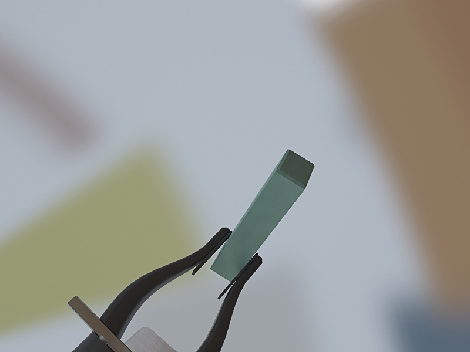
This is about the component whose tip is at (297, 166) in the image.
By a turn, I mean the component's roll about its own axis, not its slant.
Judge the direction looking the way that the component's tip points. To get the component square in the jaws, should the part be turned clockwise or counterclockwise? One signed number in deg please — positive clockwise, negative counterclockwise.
-12

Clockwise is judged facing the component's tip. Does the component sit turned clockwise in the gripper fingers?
No

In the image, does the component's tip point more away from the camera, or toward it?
Toward
